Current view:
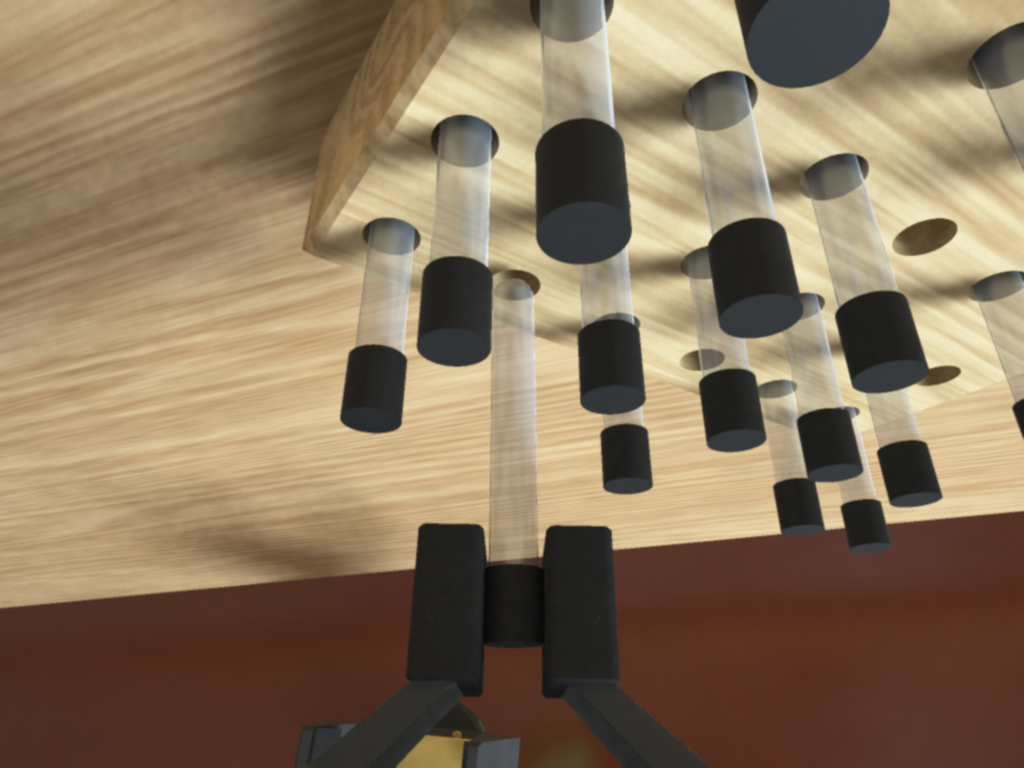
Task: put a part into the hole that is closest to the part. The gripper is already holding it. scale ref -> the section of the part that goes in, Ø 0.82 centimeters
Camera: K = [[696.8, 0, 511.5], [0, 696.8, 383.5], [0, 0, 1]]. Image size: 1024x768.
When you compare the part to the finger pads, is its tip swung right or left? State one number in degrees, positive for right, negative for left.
-1

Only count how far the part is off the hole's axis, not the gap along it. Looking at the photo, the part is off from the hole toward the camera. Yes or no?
Yes

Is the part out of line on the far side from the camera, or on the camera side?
On the camera side, 4.1 mm.

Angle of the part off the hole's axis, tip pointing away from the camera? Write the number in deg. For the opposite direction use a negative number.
-2

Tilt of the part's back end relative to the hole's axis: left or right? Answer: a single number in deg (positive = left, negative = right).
-1

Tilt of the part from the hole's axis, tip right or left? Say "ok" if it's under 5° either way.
ok

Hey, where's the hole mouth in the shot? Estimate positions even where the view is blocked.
(514, 285)

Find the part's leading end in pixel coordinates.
(512, 282)

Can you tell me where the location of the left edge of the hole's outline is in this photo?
(488, 285)

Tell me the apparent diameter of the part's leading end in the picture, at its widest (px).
19 px

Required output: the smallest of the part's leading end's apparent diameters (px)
11 px

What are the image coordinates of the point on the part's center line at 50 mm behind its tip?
(513, 532)

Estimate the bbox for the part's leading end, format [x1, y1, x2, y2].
[503, 276, 522, 287]

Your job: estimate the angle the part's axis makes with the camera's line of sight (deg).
56°

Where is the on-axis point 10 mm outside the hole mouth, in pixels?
(513, 326)

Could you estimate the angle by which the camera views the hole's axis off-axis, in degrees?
54°

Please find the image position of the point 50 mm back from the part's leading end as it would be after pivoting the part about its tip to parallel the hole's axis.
(510, 529)

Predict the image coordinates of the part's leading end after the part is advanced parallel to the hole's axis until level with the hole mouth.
(512, 273)

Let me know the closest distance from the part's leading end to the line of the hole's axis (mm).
4.1 mm
